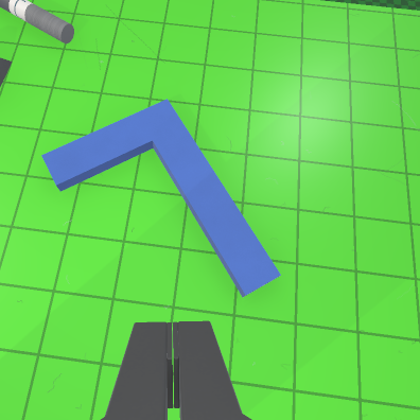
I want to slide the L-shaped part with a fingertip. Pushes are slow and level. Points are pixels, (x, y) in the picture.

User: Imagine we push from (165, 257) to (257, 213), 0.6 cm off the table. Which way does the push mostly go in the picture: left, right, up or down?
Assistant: right

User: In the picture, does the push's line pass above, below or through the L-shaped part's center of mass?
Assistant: Below it

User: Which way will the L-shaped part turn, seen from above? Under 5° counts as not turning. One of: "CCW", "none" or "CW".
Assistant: CCW
